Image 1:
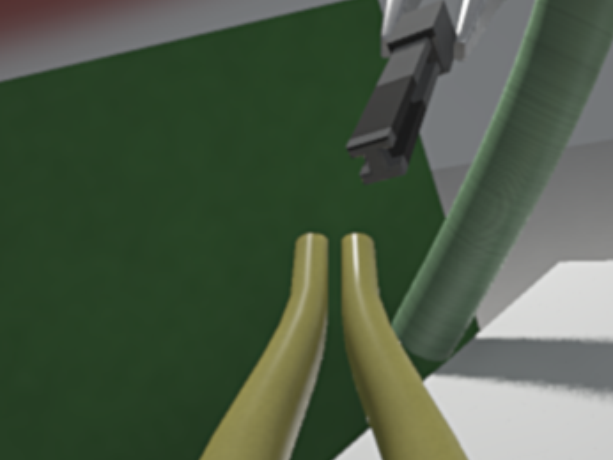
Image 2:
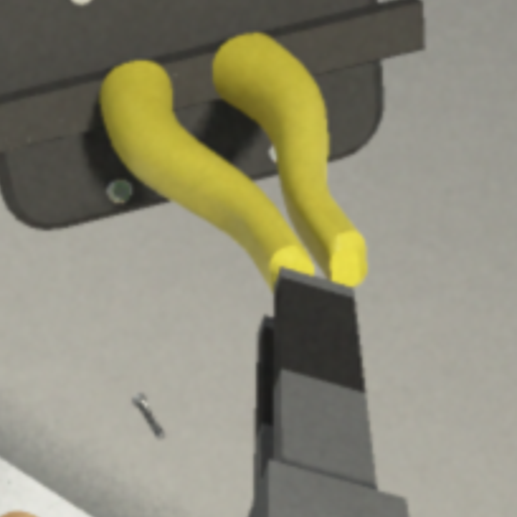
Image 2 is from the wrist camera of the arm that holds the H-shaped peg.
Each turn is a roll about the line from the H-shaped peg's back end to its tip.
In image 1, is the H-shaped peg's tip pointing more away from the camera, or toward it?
toward
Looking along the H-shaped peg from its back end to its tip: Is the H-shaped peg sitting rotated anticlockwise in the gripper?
no
